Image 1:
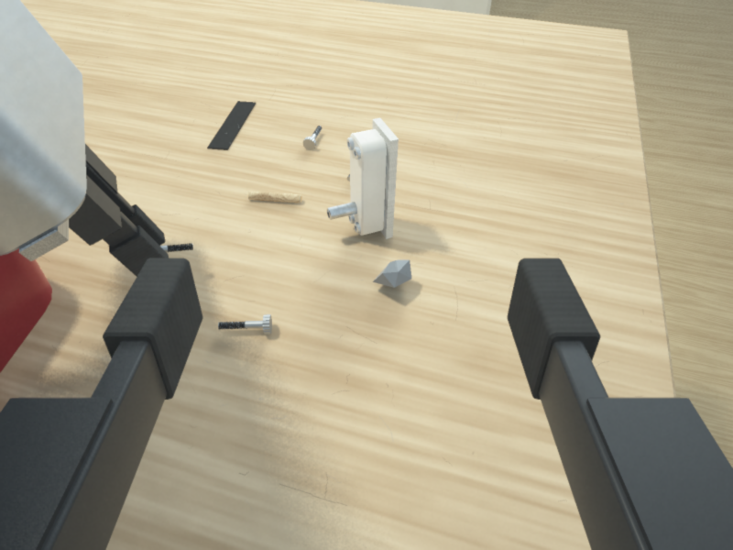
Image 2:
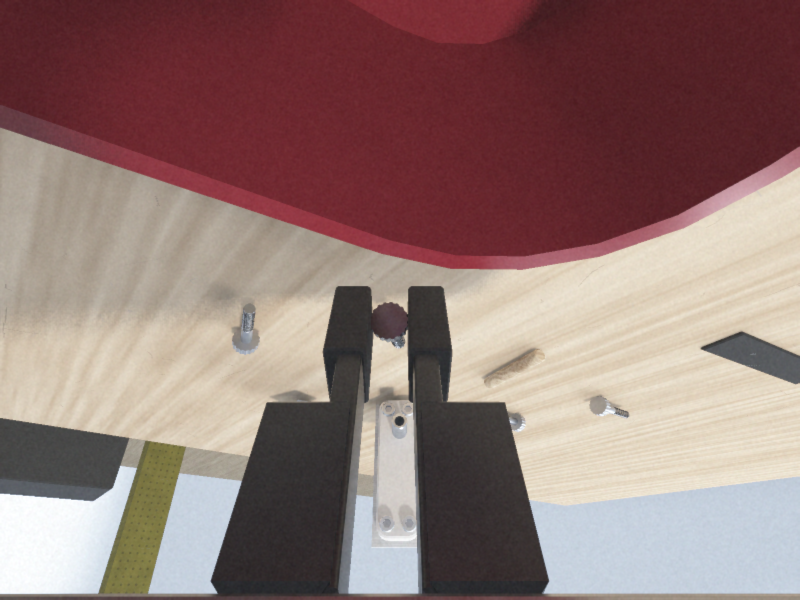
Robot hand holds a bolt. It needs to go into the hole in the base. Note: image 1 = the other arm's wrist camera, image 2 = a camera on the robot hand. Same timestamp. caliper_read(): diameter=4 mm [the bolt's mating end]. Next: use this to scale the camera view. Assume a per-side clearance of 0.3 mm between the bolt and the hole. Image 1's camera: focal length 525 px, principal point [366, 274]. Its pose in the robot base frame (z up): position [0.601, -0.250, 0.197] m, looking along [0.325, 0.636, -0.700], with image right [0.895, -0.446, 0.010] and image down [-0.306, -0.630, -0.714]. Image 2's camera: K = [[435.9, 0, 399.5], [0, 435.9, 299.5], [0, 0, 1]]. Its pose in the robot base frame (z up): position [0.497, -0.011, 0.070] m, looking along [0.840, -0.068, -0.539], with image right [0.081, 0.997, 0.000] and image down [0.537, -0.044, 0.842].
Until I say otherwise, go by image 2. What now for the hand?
Tilt the bolt's back end 6° right and 15° to the far side, pivoting on its tip. Then slide it straight in.

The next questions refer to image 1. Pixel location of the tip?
[192, 246]

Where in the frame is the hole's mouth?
[328, 214]

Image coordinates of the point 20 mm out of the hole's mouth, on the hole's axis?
[294, 222]

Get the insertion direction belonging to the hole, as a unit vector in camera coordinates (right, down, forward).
[0.93, -0.25, 0.27]

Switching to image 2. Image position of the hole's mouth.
[399, 420]

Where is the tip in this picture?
[398, 342]

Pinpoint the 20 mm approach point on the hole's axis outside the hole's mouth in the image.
[399, 406]

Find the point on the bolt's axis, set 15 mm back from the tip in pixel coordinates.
[393, 330]

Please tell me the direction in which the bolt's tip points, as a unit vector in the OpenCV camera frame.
[0.10, 0.30, 0.95]

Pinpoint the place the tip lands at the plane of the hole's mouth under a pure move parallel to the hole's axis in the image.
[399, 420]

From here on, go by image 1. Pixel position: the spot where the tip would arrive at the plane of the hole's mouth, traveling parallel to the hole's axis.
[328, 214]

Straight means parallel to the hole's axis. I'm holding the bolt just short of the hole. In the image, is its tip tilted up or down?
Down

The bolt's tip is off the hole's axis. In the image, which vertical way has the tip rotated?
Down

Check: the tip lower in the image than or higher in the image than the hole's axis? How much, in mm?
0.2 mm lower

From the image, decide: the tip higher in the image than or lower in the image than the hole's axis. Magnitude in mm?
0.2 mm lower
